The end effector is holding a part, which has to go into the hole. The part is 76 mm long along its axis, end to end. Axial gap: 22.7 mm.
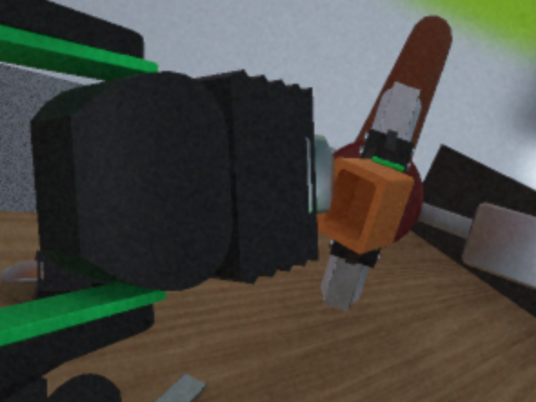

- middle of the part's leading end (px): [324, 174]

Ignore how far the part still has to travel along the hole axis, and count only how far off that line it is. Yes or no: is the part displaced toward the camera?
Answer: Yes

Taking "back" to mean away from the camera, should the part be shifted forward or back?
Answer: back
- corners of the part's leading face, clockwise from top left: [313, 156], [334, 156], [335, 192], [314, 191]

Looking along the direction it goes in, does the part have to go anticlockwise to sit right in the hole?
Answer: No

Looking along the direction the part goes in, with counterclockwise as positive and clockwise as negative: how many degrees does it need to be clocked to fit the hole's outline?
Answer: -22°
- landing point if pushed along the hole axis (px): [360, 174]
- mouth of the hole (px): [349, 205]
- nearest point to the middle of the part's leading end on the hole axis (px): [311, 209]
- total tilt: 2°
